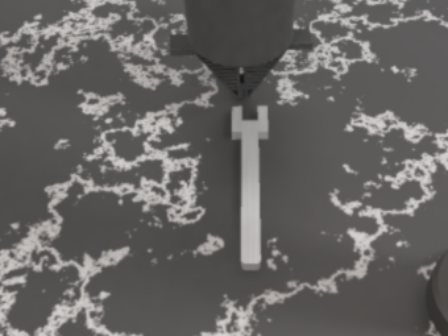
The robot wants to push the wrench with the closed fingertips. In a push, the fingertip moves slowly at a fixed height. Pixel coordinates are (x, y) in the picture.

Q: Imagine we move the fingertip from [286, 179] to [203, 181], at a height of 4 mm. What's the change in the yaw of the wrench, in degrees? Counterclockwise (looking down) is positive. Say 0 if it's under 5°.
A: -24
